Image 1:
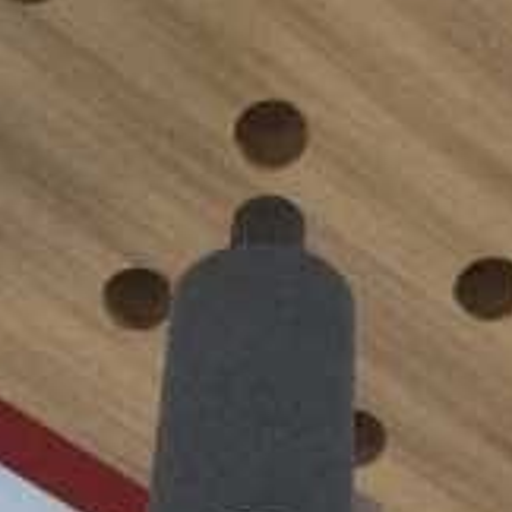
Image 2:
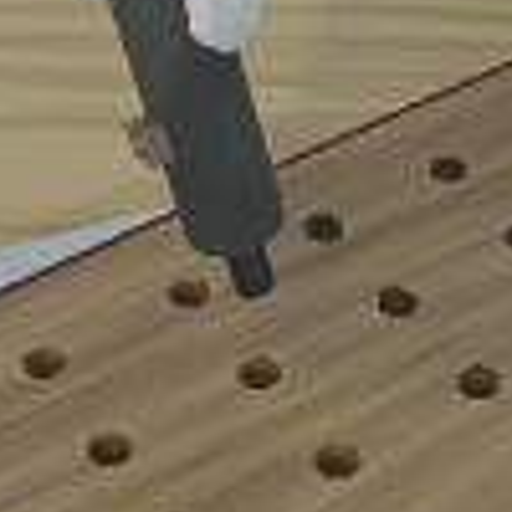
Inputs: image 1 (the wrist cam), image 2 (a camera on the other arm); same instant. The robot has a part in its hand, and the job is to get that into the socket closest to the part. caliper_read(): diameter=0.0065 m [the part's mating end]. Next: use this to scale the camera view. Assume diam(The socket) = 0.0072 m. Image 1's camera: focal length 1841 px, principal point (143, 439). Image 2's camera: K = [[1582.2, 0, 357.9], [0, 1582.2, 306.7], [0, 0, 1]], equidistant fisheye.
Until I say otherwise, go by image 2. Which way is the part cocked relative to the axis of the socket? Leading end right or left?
Right
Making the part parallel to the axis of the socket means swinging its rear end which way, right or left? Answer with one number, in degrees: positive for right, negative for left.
13
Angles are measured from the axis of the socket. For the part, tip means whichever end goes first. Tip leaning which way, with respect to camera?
Toward the camera.
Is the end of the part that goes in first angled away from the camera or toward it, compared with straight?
toward
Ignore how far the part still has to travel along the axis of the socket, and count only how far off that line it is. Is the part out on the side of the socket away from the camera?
Yes
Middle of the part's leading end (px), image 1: (269, 222)
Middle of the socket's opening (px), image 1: (270, 136)
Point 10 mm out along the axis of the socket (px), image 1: (277, 177)
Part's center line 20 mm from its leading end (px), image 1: (258, 385)
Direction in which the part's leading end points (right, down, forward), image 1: [0.09, -0.73, 0.67]
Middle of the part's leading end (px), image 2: (255, 286)
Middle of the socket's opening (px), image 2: (259, 371)
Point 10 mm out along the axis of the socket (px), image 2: (258, 330)
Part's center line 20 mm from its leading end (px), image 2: (221, 178)
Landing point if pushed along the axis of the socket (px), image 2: (257, 365)
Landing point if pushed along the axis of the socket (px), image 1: (257, 143)
